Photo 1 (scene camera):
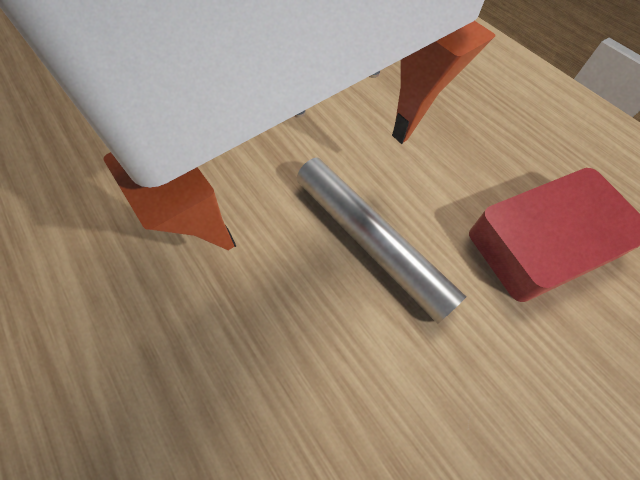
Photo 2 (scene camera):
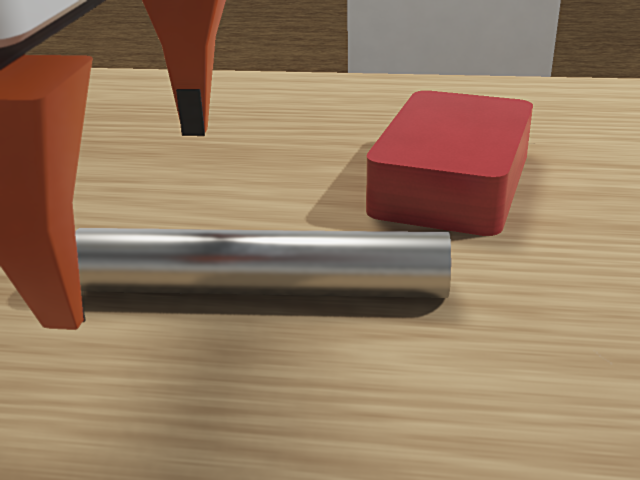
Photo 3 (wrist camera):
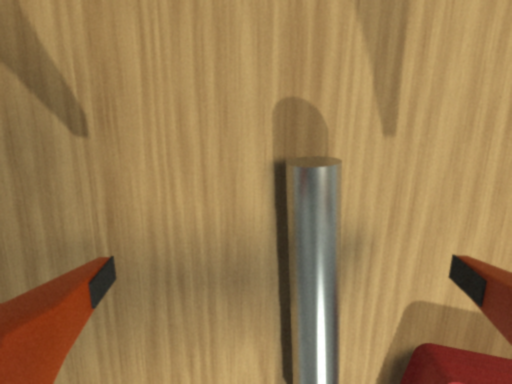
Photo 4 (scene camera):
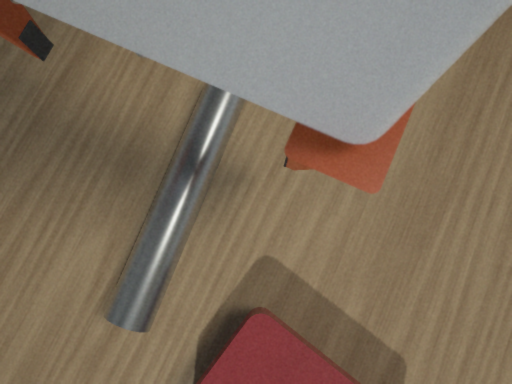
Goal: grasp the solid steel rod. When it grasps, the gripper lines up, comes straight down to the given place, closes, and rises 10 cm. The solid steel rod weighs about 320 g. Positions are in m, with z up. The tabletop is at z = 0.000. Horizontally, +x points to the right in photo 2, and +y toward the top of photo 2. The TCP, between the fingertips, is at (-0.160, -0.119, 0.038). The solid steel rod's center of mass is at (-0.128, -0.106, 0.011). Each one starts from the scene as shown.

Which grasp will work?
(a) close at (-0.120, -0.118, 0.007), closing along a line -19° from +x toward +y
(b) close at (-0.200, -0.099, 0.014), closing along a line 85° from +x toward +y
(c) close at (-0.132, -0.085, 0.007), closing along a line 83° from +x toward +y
(c)

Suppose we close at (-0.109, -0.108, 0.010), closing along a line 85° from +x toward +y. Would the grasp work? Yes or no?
Yes

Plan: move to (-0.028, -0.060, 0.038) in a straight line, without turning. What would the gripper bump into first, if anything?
Nothing

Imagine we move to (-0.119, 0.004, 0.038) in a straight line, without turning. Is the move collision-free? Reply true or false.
true
